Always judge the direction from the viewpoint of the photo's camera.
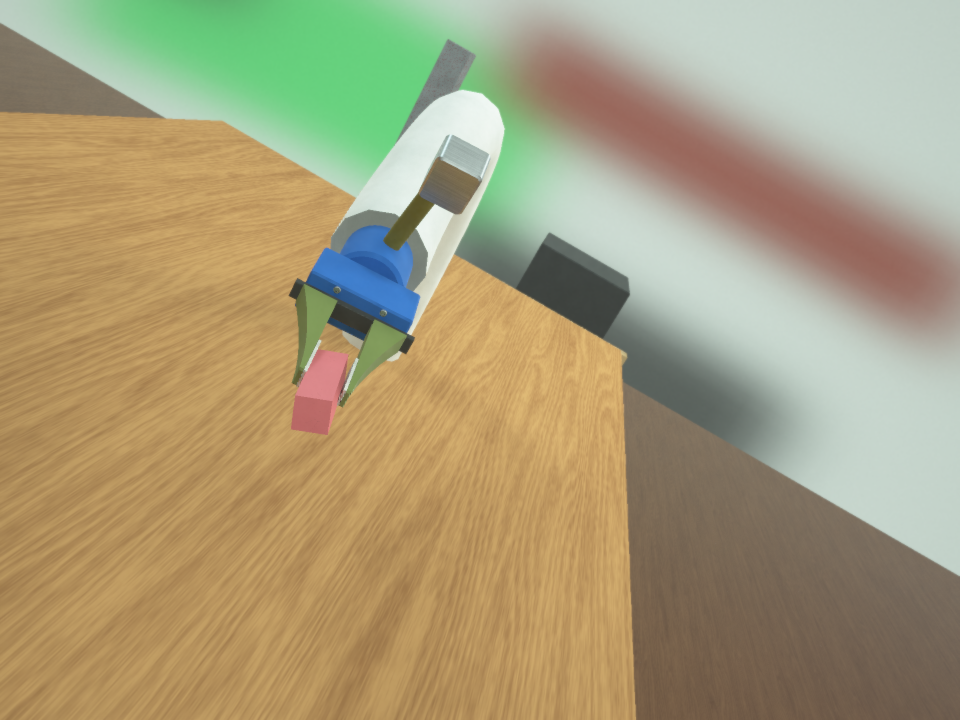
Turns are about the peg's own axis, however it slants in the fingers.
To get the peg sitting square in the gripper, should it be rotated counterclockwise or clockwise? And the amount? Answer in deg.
Clockwise, 18 degrees
